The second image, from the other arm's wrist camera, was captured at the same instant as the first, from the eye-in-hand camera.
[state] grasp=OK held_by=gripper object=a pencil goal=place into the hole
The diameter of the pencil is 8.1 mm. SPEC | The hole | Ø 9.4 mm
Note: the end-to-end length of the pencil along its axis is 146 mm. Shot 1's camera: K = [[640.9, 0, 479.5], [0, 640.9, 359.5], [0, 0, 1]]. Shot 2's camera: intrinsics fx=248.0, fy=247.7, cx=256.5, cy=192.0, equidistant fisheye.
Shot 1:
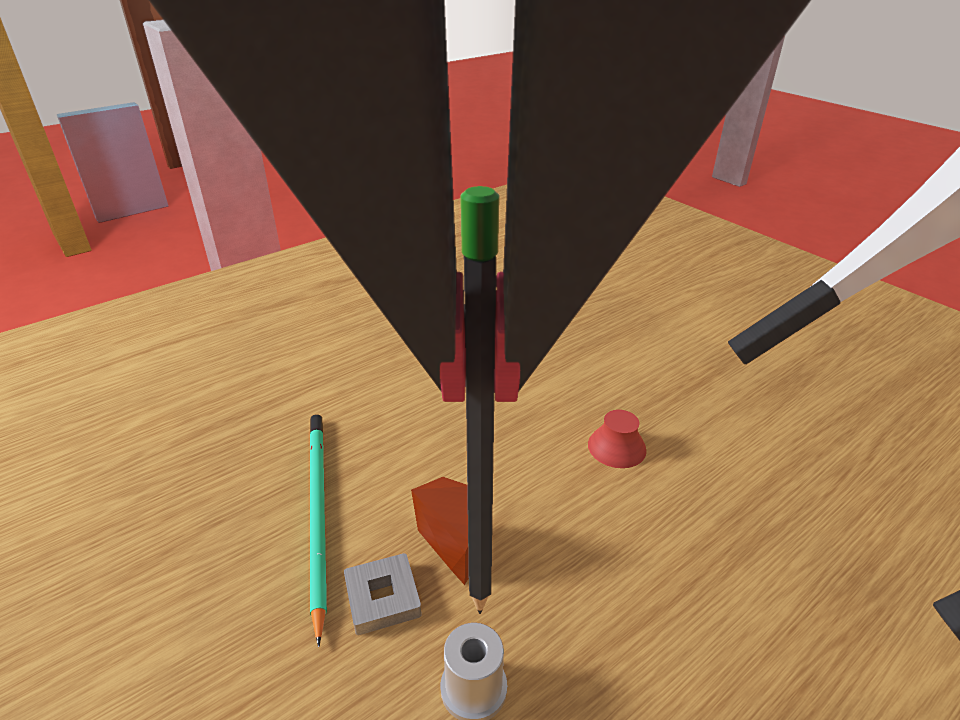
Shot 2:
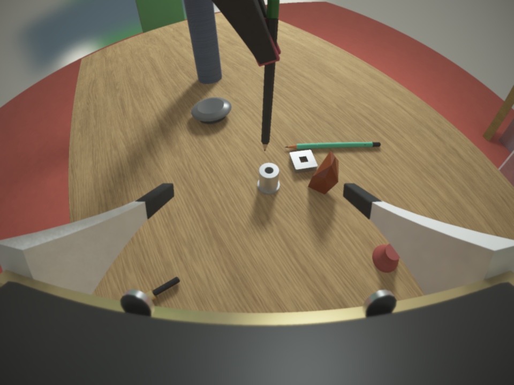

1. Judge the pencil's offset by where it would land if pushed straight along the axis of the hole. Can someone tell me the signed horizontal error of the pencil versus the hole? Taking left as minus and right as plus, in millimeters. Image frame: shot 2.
-5.0 mm

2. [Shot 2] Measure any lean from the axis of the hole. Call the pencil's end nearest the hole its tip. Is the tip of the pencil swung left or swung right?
It's swung left.

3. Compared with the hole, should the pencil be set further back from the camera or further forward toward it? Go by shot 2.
Further back
